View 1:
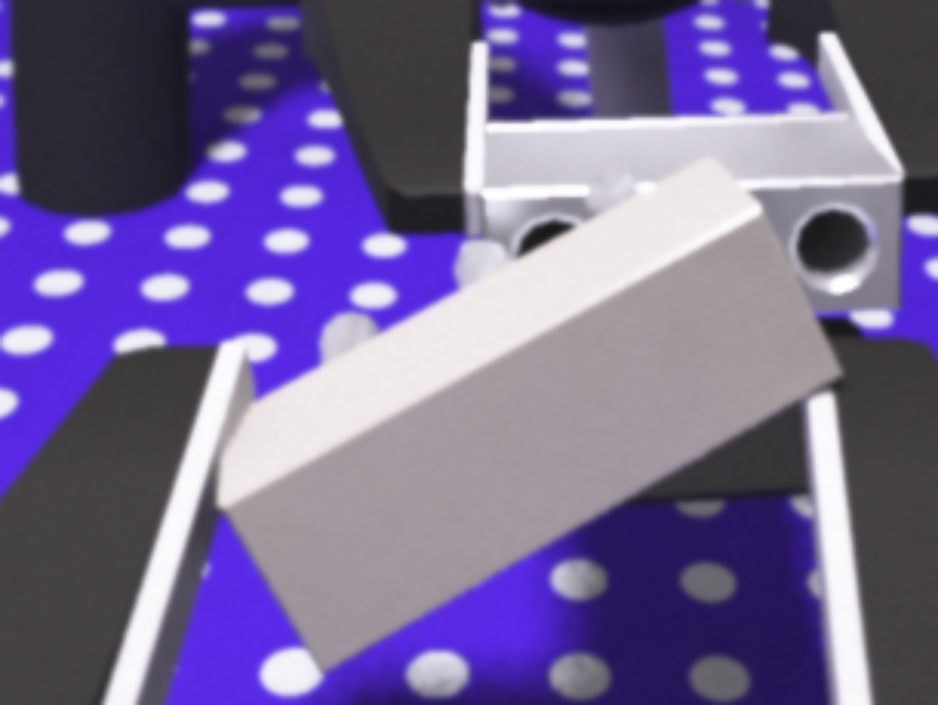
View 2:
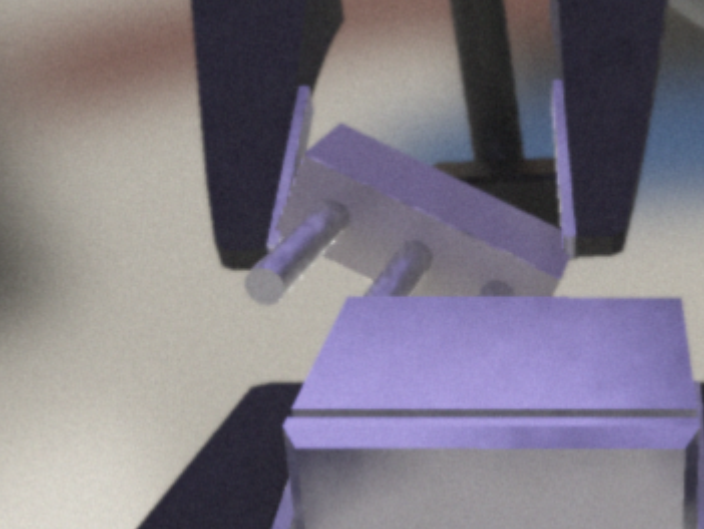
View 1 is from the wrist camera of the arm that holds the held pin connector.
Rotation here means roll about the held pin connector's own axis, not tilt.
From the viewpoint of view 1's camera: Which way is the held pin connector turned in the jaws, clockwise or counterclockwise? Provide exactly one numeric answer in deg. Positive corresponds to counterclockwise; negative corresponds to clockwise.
25

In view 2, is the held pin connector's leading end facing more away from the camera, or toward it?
Toward
